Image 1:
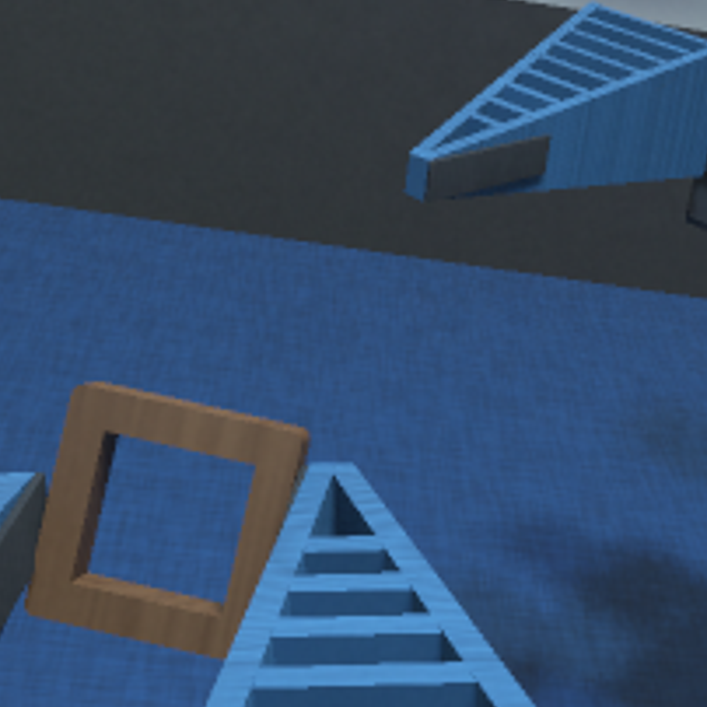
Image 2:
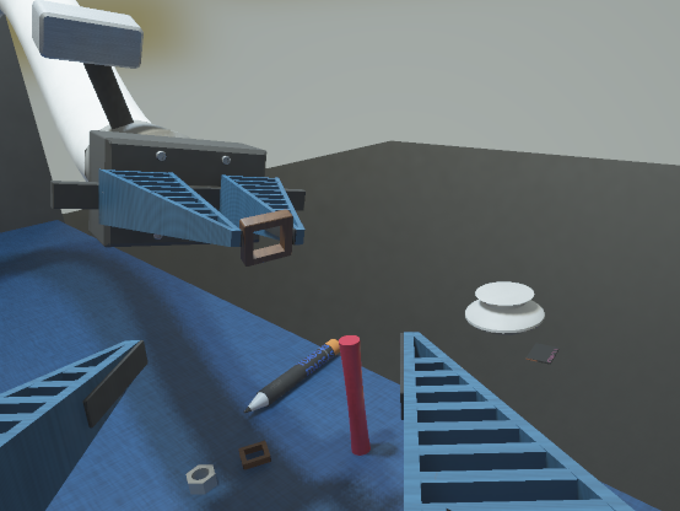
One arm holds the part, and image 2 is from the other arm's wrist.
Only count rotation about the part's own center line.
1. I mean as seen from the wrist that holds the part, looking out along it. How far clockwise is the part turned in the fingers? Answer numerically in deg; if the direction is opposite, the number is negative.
14
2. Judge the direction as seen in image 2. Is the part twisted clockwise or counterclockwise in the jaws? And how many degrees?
14 deg counterclockwise
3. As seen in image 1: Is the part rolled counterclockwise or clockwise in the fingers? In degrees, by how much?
14 deg clockwise
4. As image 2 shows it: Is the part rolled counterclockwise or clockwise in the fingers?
Counterclockwise
